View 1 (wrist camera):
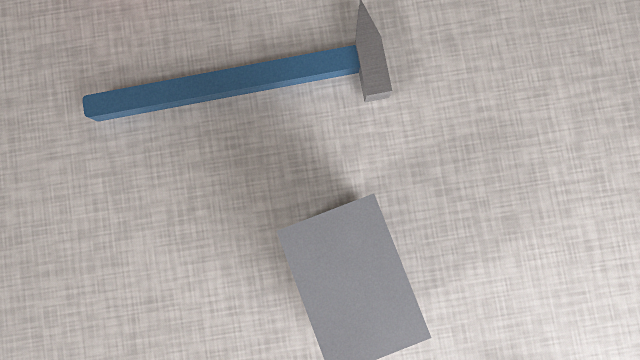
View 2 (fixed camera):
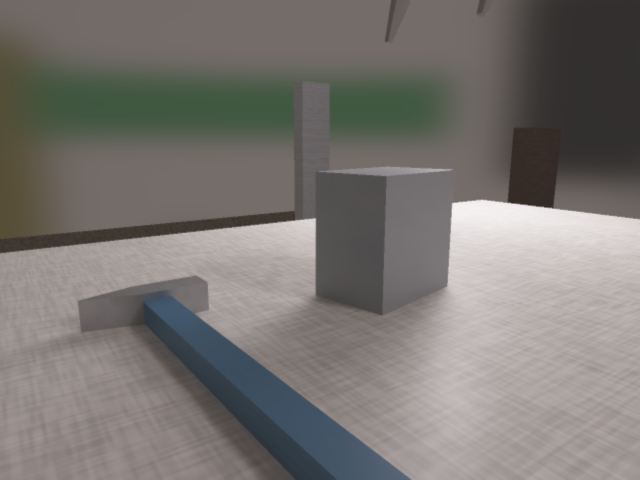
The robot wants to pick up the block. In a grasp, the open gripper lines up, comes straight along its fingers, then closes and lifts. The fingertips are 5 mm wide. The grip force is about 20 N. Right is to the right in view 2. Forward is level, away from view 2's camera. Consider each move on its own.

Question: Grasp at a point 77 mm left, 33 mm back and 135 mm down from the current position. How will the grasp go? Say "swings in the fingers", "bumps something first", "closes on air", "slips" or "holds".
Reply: slips

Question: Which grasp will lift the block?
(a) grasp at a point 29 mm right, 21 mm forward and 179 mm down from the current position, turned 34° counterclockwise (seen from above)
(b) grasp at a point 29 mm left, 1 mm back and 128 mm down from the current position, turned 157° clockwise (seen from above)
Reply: (b)

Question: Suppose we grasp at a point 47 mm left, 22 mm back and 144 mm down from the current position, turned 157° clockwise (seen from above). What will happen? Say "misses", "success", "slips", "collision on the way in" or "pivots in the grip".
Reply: success

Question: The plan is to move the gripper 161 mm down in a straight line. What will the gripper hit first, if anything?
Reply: The block

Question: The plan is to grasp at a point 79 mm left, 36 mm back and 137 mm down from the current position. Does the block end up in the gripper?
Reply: No

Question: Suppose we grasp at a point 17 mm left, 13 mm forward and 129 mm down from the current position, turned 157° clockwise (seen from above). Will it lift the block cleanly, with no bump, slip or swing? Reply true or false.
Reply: true

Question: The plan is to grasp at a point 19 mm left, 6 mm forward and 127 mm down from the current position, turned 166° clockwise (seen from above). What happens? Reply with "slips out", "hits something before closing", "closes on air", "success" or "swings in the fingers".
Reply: success

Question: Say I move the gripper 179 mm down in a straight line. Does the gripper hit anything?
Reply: Yes.

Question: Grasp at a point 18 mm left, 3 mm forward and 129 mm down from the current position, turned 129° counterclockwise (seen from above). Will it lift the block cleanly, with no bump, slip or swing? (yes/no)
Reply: no

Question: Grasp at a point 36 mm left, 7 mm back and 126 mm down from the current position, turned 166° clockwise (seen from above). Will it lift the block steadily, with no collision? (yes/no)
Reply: yes

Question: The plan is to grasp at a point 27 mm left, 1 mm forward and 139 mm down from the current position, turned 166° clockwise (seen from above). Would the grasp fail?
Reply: No

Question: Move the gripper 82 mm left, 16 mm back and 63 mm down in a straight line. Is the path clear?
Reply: Yes.

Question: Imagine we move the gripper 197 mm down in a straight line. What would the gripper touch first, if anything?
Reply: The block
